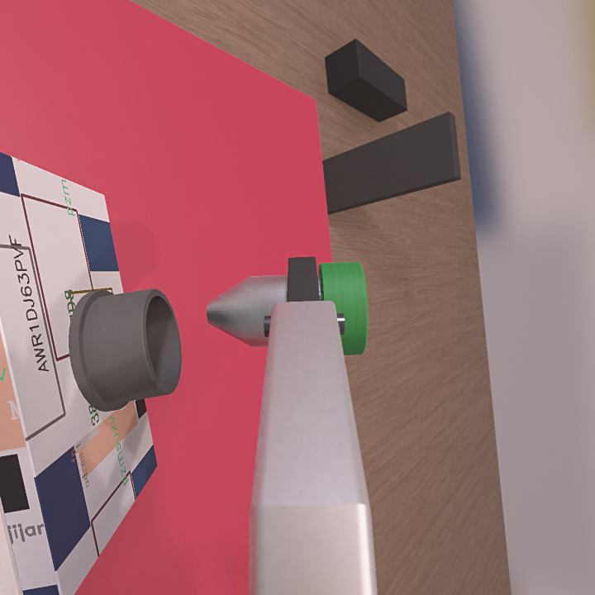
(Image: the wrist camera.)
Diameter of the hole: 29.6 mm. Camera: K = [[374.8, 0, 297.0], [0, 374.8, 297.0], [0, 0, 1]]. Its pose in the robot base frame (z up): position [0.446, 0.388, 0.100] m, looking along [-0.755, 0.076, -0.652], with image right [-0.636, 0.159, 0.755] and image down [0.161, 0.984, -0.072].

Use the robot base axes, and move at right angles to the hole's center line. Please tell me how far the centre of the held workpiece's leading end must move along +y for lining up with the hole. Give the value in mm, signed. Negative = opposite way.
5.3
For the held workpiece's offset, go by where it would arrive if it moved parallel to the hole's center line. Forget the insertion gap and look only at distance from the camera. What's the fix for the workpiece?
Move it toward the camera.
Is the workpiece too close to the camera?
No.
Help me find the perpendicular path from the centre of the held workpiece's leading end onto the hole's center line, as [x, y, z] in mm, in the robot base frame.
[11.4, 5.3, 10.3]
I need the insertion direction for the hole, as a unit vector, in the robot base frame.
[0.67, 0.00, -0.74]
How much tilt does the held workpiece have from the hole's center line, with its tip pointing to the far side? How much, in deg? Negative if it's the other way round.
2
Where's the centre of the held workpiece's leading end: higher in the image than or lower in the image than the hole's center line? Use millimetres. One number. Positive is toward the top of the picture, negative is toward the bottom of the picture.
6.9
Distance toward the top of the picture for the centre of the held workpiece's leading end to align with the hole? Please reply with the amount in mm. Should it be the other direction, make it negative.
-6.9
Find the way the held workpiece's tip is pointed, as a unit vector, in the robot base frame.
[0.63, -0.13, -0.77]
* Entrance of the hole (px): (164, 340)
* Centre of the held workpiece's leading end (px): (209, 312)
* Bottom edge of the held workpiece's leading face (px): (209, 323)
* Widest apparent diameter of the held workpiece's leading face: 22 px
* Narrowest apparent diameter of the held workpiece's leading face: 6 px
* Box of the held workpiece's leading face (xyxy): [206, 301, 212, 323]
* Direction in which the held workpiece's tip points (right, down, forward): [-1.00, 0.03, 0.02]
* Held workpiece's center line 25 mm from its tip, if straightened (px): (276, 301)
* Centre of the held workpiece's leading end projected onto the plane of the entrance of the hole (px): (175, 318)
